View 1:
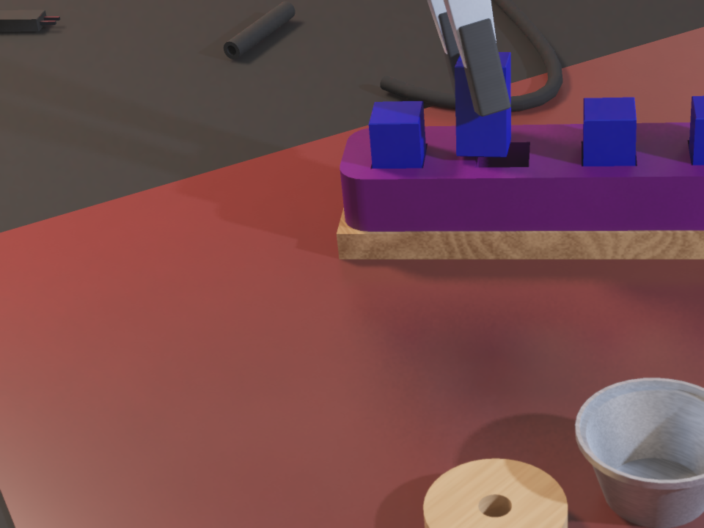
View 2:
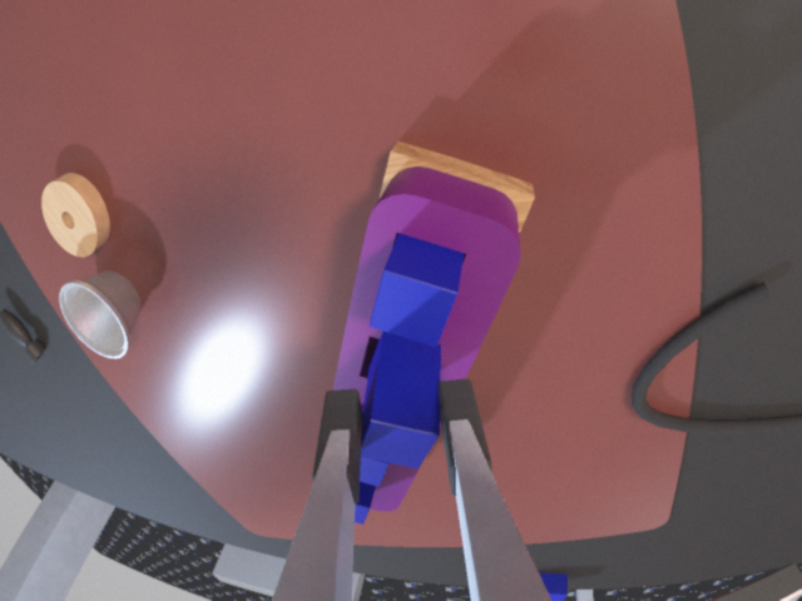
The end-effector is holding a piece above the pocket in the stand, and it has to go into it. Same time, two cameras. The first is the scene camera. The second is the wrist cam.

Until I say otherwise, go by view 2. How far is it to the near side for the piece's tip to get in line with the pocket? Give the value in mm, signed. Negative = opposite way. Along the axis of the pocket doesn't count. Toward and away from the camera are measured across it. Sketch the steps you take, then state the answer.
View 2: leading end at [403, 356], pocket at [392, 365]
View 1: leading end at [484, 148], pocket at [502, 154]
Let g be the gap along the axis, d the offset away from view 2's camera, and s the offset to the right in view 2
s ≈ 2.4 mm
In view 2 it looks -3.3 mm out along the axis: 0.71 g + 0.7 d - 0.01 s = -3.3
In view 1 it looks -5.9 mm across the axis (right is positive): 1.0 d + 0.02 s = -5.9
Solving: g = 1.3 mm, d = -5.9 mm
Final answer: -5.9
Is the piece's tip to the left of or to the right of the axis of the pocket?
right
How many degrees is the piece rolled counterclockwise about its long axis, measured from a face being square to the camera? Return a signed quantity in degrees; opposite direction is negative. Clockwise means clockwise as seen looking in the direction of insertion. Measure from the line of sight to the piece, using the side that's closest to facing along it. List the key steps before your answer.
Across its leading end, its midline runs from [376, 349] to [431, 362]
Square to the camera, that would run from [375, 353] to [432, 358]
So it's rolled about 13° clockwise
Final answer: -13
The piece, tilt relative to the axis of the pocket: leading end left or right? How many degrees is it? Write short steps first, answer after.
Leading end at [403, 356]
20 mm back along its center line: [398, 414]
If it were straight, that would be at [388, 411]
The difference has a component of 10.6 px right
At about 4.16 px/mm, that's 10.6 / 4.16 = 2.5 mm
Its tail end leans asin(2.5 / 20) = 7° that way, so its leading end points left
Final answer: left, 7°
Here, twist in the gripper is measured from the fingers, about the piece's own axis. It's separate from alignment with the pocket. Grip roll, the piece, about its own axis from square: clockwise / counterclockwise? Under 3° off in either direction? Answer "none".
clockwise
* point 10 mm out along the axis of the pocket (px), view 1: [502, 126]
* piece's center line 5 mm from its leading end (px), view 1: [483, 133]
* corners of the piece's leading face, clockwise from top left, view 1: [462, 139], [511, 140], [506, 157], [456, 156]
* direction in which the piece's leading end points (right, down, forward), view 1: [0.05, 0.91, 0.42]
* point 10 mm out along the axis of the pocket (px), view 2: [384, 391]
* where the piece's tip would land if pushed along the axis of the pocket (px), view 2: [404, 353]
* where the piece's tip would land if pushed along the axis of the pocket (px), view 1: [484, 151]
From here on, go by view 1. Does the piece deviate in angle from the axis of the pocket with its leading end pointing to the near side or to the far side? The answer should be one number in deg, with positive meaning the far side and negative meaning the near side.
-7
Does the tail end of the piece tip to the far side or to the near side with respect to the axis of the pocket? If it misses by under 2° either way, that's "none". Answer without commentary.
far side
